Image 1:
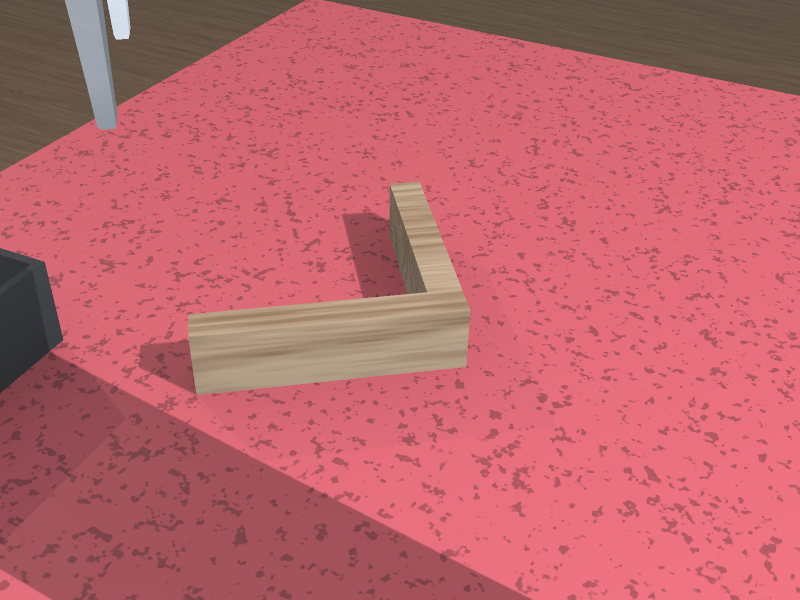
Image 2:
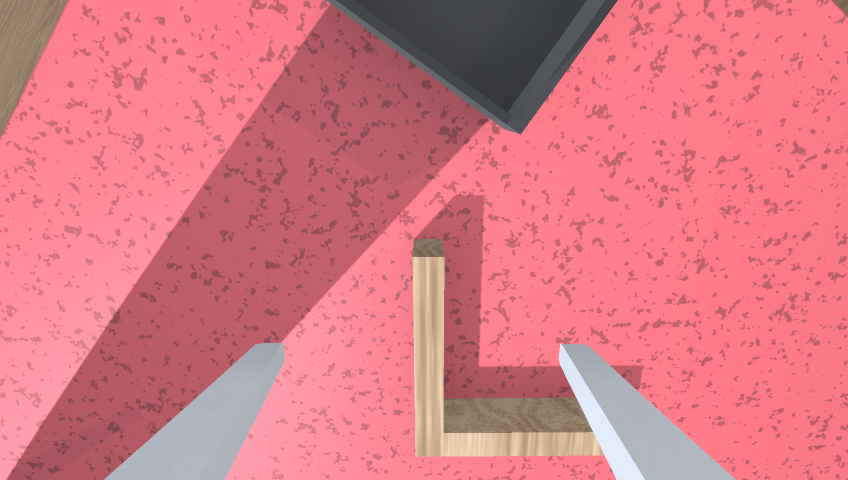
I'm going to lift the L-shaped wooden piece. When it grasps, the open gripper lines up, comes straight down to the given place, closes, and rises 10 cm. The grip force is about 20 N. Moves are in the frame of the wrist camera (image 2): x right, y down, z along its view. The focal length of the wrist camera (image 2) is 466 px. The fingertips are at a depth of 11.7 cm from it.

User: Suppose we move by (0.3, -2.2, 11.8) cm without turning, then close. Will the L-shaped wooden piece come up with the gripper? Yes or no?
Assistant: Yes

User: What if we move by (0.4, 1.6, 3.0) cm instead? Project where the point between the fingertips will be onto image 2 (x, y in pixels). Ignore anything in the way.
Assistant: (434, 378)

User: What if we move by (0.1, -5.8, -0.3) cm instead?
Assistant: (424, 116)

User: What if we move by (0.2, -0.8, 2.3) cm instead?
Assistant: (430, 307)

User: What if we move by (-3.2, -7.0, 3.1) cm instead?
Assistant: (320, 106)

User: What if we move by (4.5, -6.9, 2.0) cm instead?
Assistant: (575, 100)

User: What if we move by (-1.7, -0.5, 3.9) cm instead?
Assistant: (372, 308)

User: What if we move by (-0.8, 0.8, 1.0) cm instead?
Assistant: (393, 372)

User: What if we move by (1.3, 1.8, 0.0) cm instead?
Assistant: (475, 424)
